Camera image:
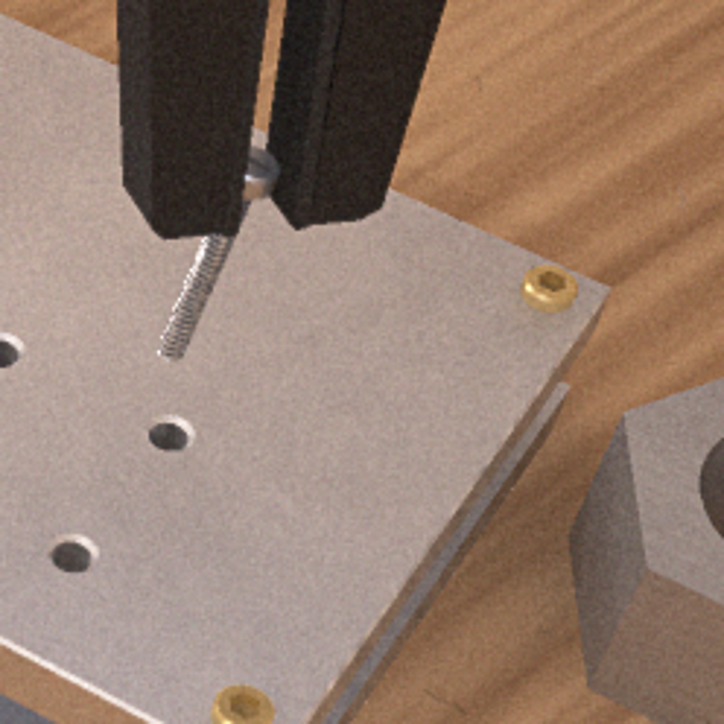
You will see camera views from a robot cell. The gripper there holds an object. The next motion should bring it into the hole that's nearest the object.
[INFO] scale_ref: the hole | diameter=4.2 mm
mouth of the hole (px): (169, 433)
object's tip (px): (169, 353)
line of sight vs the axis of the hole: 45°
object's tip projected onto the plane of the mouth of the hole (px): (151, 423)

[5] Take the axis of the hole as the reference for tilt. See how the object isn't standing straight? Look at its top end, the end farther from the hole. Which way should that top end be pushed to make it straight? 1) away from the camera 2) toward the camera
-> 2

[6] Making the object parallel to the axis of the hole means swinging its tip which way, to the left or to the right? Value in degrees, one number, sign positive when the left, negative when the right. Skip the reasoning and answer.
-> -7

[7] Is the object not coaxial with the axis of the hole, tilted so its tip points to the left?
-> yes
